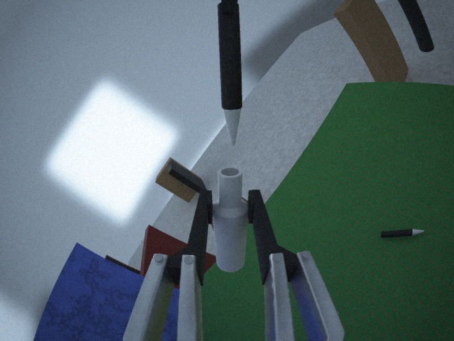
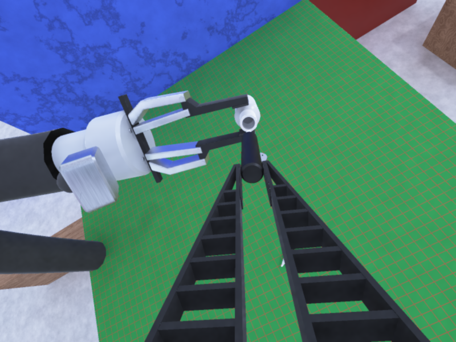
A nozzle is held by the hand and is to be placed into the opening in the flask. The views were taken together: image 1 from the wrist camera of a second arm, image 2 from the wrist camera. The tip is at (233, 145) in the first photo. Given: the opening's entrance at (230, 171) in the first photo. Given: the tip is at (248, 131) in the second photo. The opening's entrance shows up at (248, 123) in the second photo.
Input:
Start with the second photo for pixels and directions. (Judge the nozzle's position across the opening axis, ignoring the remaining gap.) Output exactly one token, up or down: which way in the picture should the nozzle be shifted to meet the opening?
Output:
up

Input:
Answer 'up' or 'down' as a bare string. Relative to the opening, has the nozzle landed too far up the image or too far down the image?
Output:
down

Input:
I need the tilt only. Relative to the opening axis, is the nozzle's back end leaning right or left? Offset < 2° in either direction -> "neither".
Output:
neither

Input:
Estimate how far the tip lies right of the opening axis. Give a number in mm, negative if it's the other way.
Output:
-0.7

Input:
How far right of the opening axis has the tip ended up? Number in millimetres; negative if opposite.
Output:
-0.7
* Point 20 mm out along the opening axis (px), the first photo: (229, 143)
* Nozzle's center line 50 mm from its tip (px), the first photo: (230, 63)
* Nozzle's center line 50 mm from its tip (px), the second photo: (250, 150)
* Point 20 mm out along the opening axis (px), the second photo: (249, 128)
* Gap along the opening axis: 18.8 mm
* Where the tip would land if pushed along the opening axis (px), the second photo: (247, 125)
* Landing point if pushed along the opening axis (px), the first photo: (233, 172)
